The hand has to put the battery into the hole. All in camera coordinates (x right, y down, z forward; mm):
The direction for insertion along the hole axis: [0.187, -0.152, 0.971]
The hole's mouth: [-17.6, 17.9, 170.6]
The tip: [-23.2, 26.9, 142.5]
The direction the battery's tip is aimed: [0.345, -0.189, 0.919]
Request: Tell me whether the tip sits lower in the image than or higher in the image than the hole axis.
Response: Lower

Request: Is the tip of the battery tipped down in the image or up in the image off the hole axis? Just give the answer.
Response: Up

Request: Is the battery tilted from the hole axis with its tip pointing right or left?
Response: Right
